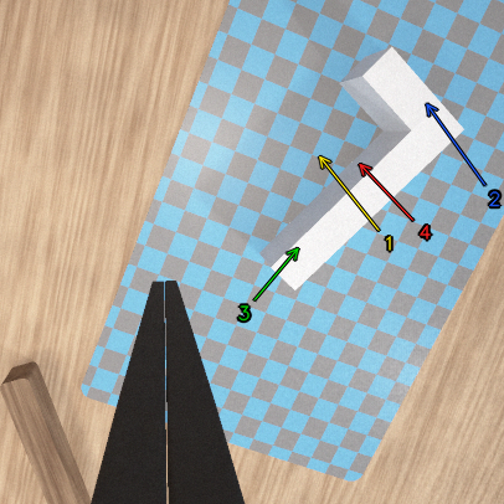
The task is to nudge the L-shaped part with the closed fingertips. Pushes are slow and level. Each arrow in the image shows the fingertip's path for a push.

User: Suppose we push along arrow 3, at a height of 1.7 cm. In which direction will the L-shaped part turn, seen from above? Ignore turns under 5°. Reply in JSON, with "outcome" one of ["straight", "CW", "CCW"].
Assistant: {"outcome": "straight"}
